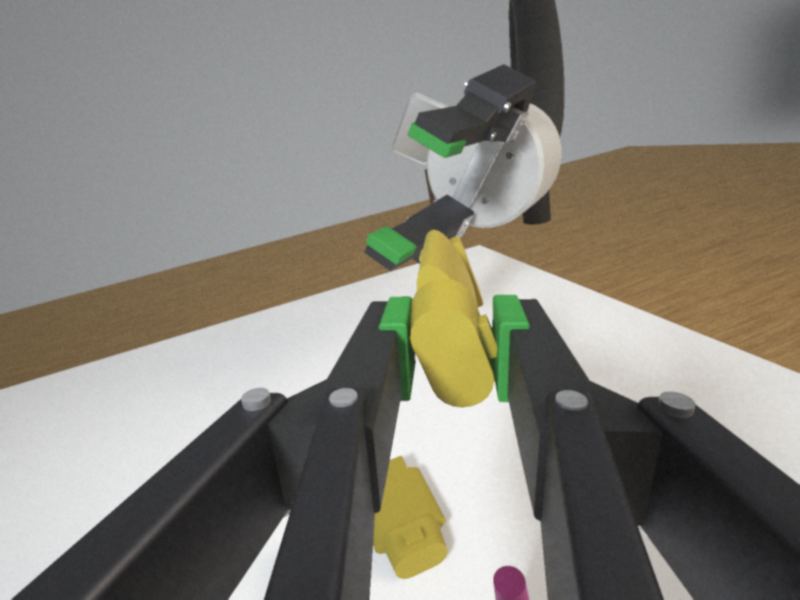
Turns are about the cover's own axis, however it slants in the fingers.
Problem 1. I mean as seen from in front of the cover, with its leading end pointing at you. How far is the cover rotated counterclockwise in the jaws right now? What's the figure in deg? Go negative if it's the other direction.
-20

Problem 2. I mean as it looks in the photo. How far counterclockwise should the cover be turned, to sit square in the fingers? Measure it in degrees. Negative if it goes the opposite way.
-20

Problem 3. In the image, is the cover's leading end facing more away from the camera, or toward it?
away

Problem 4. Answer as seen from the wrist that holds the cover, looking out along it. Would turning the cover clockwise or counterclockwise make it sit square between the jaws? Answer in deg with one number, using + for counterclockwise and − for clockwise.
-20
